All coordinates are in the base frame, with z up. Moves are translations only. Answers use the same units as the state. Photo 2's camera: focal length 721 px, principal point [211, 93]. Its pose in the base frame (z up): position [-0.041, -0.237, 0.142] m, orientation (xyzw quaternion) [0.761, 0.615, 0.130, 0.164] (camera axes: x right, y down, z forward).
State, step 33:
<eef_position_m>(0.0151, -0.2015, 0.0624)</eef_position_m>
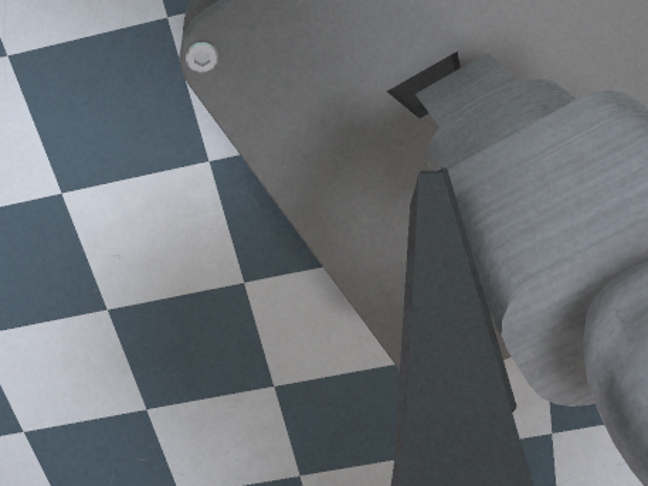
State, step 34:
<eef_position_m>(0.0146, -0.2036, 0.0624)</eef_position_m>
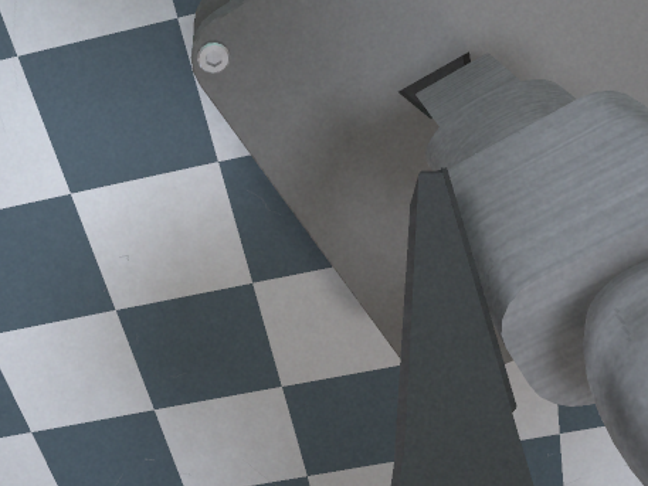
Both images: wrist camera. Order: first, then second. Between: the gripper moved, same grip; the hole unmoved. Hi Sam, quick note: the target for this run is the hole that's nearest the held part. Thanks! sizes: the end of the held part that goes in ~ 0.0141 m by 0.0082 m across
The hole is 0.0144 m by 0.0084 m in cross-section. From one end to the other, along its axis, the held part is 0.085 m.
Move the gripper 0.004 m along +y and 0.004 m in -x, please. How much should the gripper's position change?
(-0.0040, 0.0040, 0.0000)
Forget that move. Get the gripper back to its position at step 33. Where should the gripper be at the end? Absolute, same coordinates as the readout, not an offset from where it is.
(0.0151, -0.2015, 0.0624)
